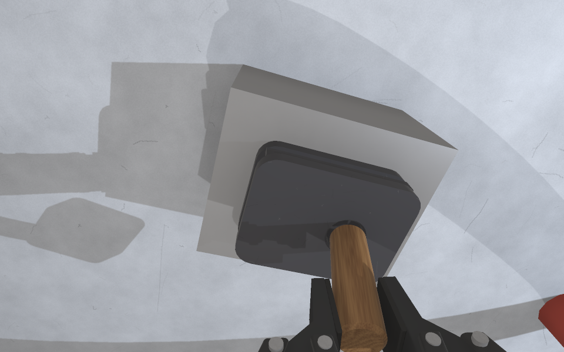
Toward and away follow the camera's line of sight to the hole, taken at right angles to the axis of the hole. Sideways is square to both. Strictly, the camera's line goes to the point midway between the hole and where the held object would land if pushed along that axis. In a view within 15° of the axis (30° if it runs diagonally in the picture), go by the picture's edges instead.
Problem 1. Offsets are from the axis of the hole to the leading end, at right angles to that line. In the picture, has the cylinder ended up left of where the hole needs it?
No

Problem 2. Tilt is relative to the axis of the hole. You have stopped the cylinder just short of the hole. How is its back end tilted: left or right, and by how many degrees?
Left, 7°

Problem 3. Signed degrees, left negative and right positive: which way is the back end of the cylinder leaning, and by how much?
-7°
